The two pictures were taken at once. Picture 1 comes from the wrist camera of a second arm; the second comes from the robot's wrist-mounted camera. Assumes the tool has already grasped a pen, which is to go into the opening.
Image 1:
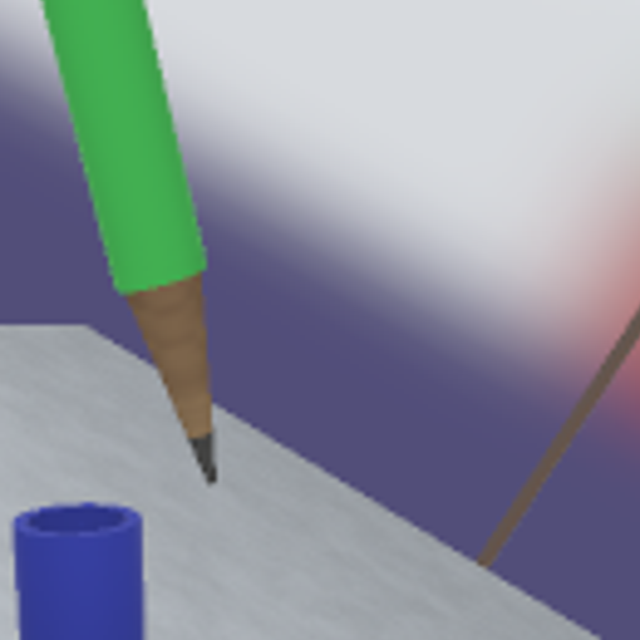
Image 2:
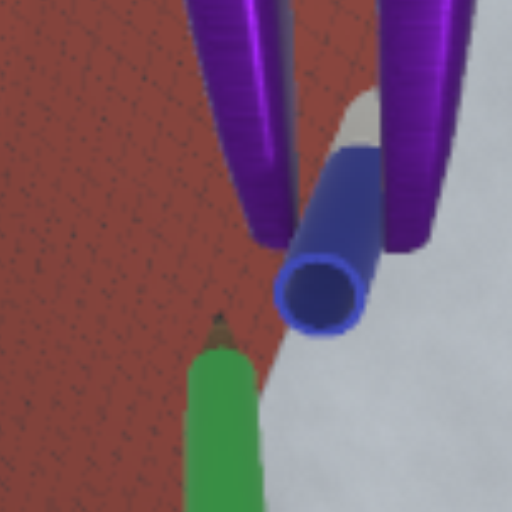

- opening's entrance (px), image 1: (76, 519)
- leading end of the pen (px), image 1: (212, 482)
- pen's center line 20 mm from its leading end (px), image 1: (165, 292)
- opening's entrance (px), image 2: (319, 295)
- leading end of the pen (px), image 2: (219, 315)
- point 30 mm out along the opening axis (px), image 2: (283, 396)
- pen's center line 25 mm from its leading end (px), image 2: (221, 391)
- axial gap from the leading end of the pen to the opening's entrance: 2.6 mm
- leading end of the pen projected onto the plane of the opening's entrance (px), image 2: (223, 307)
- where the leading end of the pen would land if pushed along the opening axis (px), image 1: (212, 506)
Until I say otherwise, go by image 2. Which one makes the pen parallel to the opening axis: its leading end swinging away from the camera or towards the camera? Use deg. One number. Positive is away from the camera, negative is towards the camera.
-7
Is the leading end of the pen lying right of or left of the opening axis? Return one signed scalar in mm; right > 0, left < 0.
-12.2
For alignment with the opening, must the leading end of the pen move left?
no
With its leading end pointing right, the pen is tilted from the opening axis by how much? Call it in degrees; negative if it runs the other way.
-11
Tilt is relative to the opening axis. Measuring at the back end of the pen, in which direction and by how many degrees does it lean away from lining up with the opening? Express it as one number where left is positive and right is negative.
-11°
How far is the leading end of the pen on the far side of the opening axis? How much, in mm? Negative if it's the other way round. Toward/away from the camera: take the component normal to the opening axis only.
7.6
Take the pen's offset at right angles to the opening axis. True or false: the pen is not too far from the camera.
False
